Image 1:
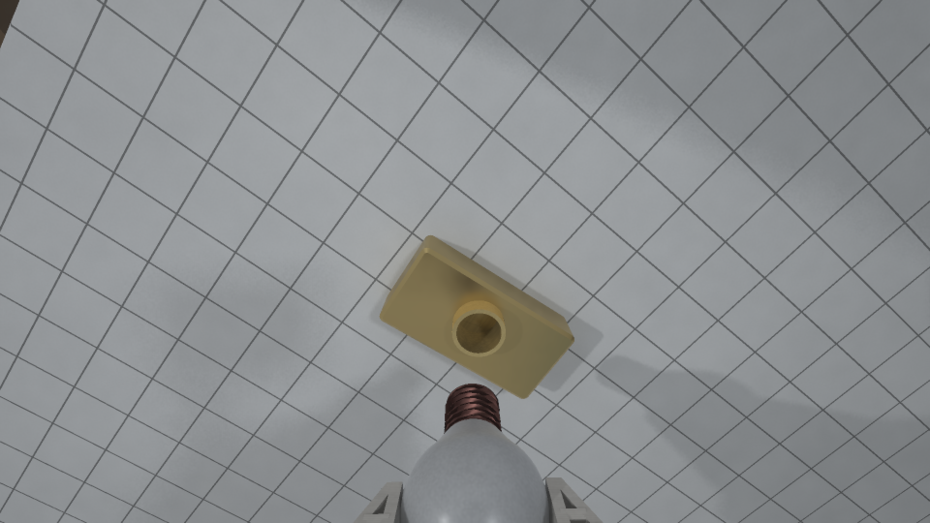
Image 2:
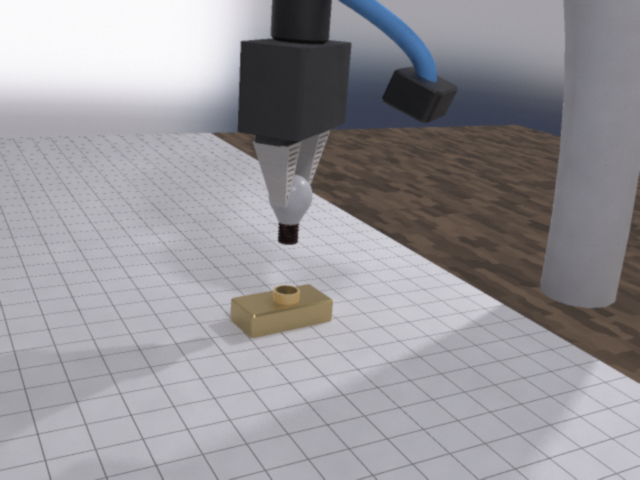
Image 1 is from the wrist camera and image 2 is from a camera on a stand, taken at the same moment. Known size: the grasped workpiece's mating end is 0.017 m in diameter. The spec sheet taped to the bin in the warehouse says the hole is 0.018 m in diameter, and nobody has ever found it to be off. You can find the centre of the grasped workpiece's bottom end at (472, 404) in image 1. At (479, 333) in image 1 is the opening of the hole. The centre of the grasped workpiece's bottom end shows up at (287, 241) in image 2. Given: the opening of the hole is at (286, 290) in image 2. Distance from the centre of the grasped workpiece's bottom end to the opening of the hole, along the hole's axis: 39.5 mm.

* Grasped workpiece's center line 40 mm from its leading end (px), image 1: (475, 517)
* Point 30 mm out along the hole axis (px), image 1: (481, 377)
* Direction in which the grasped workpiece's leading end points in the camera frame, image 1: [-0.01, -0.34, 0.94]
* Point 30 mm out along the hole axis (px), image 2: (288, 255)
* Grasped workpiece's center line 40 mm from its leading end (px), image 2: (290, 192)
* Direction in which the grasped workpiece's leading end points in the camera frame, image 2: [-0.07, 0.94, 0.34]
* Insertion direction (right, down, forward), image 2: [-0.07, 0.94, 0.34]
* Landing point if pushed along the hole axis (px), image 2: (284, 287)
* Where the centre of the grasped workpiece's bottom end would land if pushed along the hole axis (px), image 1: (470, 340)
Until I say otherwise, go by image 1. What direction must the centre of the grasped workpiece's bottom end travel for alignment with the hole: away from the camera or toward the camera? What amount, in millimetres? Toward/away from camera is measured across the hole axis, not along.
Toward, 3 mm
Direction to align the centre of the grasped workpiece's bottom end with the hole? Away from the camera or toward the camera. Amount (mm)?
Toward, 3 mm
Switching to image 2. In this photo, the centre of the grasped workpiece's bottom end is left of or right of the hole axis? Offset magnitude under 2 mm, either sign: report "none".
none
